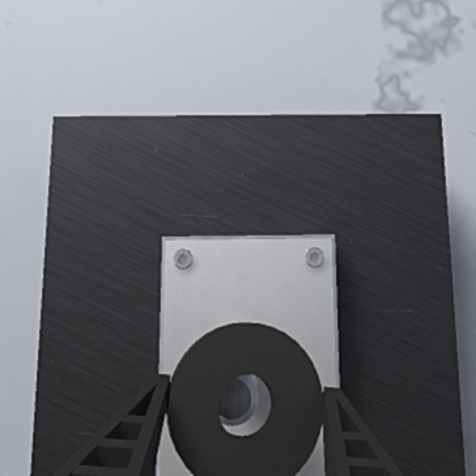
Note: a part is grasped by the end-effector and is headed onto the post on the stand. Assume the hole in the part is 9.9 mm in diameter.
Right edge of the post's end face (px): (251, 398)
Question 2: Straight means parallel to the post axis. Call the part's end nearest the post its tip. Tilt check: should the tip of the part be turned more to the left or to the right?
right
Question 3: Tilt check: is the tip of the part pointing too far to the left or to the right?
left
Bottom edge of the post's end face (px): (232, 419)
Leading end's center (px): (242, 403)
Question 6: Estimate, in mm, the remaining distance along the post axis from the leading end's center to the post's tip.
Can't tell exactly when looking along the axis: about 3 to 21 mm. A look from the side would help.
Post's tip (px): (232, 398)
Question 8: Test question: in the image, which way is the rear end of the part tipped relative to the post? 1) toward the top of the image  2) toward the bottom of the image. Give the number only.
1
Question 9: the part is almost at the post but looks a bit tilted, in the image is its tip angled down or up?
its tip is angled down.
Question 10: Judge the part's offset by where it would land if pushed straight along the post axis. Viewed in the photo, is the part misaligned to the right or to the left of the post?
Right
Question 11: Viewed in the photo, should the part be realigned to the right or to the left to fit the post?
Left
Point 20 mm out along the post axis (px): (229, 421)
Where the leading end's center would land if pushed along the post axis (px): (243, 398)
